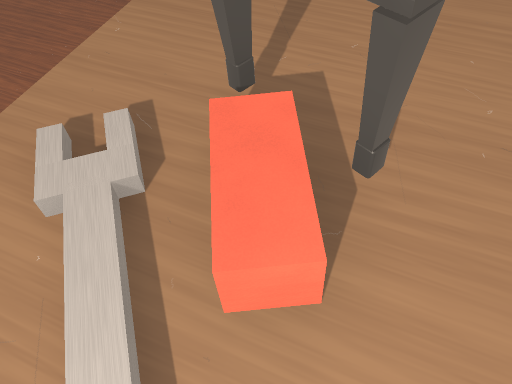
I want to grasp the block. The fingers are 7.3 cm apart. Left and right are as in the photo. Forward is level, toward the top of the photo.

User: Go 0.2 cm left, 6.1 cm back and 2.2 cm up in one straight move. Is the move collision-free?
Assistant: No
